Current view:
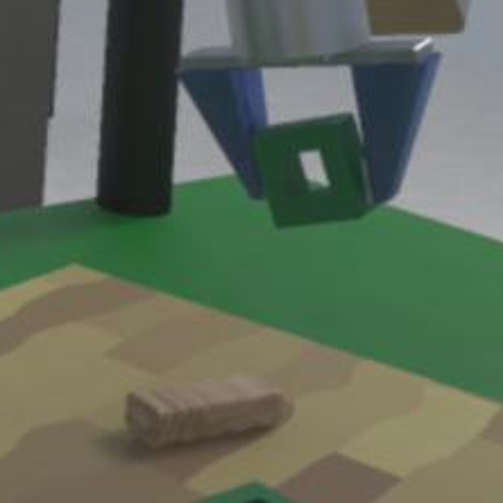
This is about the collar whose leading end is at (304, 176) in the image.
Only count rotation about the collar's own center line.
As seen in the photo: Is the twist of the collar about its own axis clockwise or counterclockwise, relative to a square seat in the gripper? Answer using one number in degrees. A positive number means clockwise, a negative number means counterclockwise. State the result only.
-9
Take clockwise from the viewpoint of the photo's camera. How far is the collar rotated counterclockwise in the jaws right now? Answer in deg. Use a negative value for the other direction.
9
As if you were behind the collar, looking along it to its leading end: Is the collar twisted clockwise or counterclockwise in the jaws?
clockwise
